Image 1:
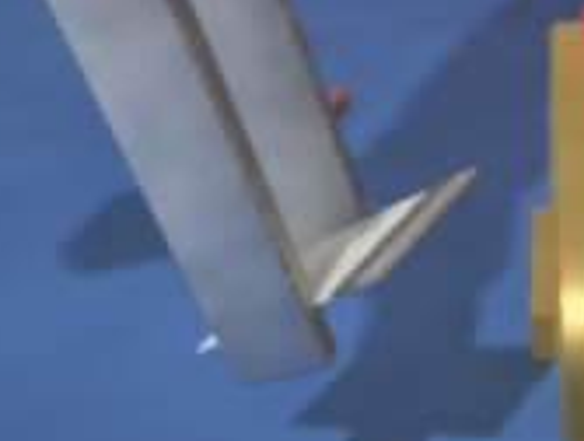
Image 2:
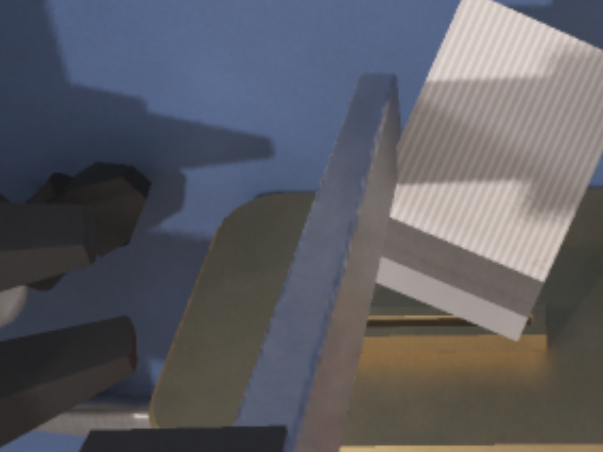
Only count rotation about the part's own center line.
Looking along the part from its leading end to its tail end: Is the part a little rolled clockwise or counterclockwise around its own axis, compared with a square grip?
clockwise
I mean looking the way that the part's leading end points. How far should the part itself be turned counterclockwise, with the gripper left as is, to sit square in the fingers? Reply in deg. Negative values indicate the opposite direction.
-5
